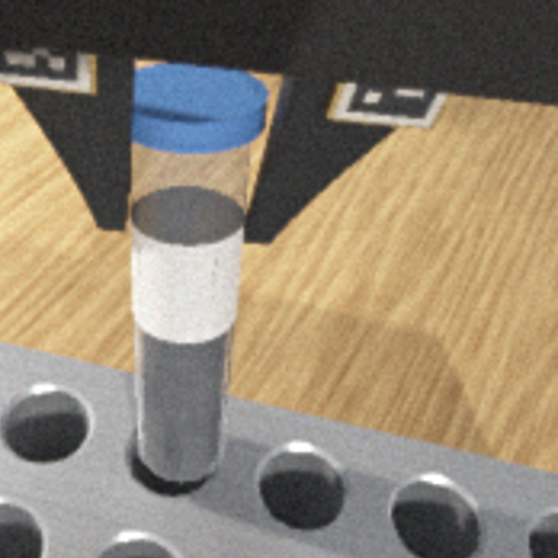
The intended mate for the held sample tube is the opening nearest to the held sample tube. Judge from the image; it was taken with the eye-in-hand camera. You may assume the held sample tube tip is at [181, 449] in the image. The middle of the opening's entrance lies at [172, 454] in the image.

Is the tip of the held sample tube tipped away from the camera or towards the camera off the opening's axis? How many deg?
10° towards

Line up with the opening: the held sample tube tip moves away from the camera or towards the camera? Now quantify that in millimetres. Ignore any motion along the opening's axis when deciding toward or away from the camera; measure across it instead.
0.6 mm away

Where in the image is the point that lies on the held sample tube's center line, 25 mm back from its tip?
[183, 384]

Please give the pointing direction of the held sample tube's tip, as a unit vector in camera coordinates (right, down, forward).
[-0.02, 0.76, 0.65]

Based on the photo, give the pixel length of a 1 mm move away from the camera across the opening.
3.2

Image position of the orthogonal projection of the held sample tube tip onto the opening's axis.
[173, 446]

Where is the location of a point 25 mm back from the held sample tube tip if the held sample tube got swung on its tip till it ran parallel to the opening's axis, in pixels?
[188, 399]

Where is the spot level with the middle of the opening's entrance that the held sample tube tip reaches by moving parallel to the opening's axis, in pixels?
[180, 457]
